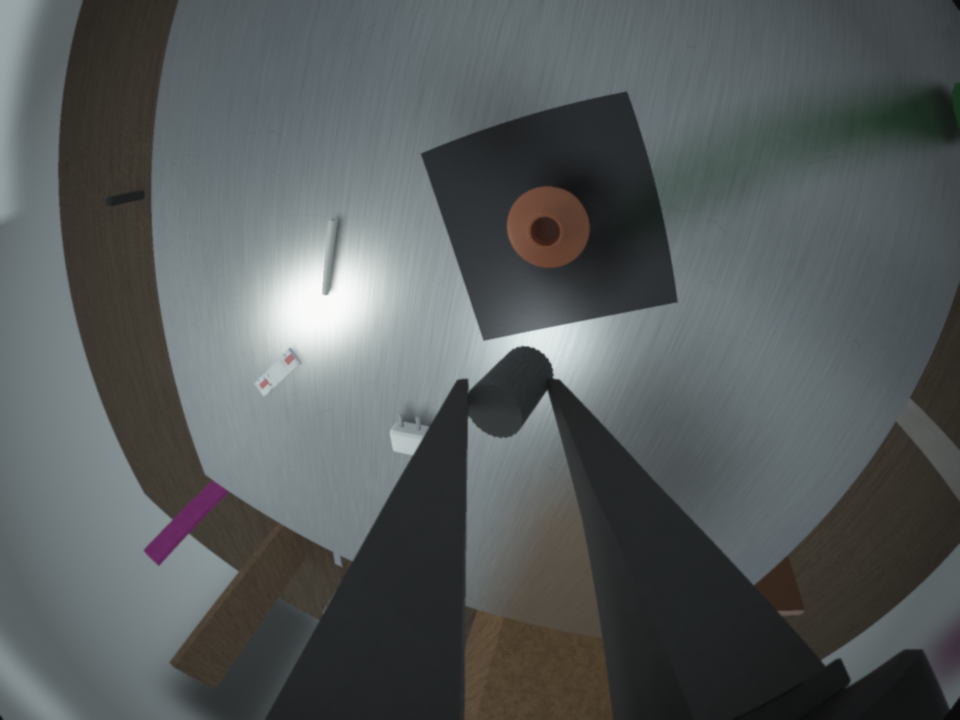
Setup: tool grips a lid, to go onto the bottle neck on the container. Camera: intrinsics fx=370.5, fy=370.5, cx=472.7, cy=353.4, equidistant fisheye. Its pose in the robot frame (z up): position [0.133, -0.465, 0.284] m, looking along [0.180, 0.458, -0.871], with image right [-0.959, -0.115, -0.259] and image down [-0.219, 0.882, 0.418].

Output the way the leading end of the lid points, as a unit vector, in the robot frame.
[-0.25, -0.07, -0.97]

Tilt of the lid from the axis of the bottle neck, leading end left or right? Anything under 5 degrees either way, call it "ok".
Right

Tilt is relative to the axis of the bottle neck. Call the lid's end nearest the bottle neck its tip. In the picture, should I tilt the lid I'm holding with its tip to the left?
Yes

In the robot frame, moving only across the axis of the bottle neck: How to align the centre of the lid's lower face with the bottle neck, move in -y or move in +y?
-y

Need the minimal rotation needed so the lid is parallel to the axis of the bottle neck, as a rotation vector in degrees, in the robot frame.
[4, -14, 0]

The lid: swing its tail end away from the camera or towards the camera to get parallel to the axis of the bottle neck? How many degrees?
Towards, 6 degrees

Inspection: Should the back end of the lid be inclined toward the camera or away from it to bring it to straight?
The back end should be inclined 6° toward the camera.

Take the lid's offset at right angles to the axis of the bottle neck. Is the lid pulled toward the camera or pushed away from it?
pushed

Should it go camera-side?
Yes.

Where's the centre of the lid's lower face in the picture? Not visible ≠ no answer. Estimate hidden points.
(528, 370)

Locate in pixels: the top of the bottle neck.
(545, 231)

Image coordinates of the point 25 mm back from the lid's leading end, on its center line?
(498, 405)

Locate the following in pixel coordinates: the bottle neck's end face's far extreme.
(539, 248)

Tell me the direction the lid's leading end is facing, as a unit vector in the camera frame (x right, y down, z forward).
[0.50, -0.42, 0.76]

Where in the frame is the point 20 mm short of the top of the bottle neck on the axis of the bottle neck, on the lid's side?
(540, 237)

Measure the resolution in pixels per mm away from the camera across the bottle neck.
2.5

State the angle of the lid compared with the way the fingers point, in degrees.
30 degrees

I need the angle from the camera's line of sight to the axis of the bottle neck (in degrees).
8 degrees

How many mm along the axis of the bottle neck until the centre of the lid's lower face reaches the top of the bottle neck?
Hard to tell from nearly end-on: roughly 16 to 31 mm. A side view would settle it.

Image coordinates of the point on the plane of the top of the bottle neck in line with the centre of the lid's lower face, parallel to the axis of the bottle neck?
(535, 344)

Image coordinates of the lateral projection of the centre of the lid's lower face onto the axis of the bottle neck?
(539, 239)

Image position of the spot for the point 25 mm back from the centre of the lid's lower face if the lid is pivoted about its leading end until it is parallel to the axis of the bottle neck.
(518, 407)
